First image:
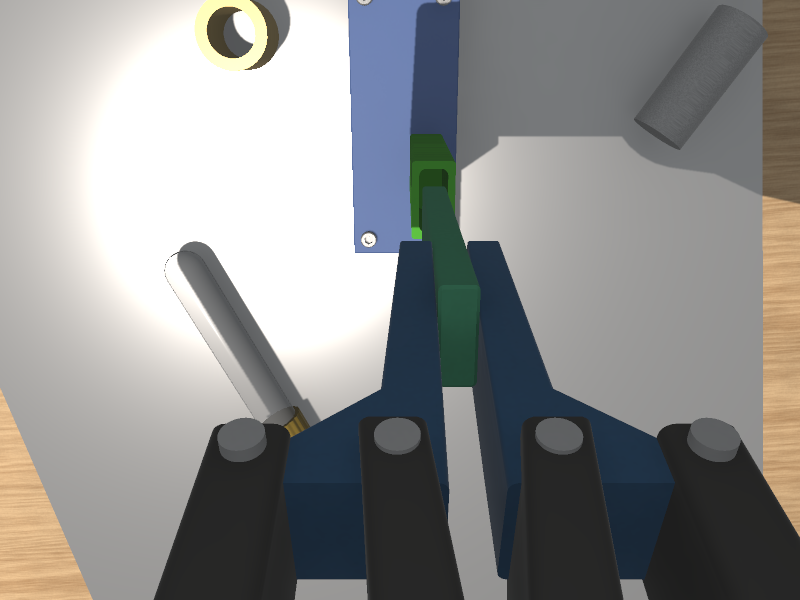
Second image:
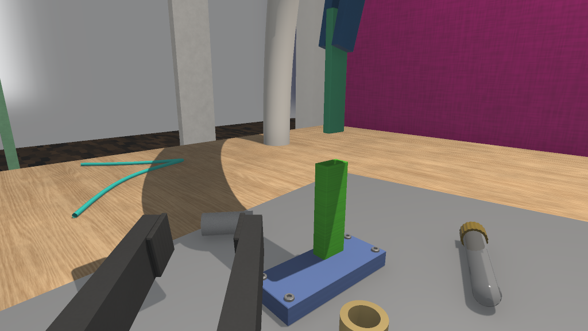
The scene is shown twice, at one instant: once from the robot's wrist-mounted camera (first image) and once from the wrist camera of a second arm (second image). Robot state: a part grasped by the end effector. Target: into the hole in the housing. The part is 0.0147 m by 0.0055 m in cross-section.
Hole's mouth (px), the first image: (433, 200)
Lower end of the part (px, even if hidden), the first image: (433, 217)
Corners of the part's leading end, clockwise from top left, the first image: (424, 187), (444, 187), (443, 245), (423, 245)
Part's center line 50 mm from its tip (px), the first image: (447, 284)
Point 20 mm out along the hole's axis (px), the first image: (436, 217)
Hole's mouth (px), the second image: (331, 162)
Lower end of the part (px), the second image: (333, 132)
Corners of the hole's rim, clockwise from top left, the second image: (318, 163), (336, 159), (344, 161), (327, 165)
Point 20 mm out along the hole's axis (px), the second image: (333, 132)
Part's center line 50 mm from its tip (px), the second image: (336, 50)
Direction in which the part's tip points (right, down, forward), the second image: [0.00, 0.97, 0.26]
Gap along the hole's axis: 20.6 mm
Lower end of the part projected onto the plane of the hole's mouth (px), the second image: (332, 162)
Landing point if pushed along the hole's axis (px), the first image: (430, 200)
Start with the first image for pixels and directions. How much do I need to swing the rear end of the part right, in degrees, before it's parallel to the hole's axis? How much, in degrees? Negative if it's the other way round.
0
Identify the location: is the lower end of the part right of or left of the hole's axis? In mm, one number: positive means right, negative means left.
-0.7
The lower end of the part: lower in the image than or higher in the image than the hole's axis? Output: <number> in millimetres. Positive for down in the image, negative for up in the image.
-0.2
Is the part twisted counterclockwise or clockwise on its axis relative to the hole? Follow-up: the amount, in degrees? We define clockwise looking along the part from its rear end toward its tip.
0 deg
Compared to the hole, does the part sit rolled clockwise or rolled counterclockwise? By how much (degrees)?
0 deg
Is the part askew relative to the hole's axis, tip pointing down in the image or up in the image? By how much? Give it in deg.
0 deg
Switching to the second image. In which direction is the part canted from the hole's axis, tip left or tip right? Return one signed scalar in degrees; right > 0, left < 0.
0
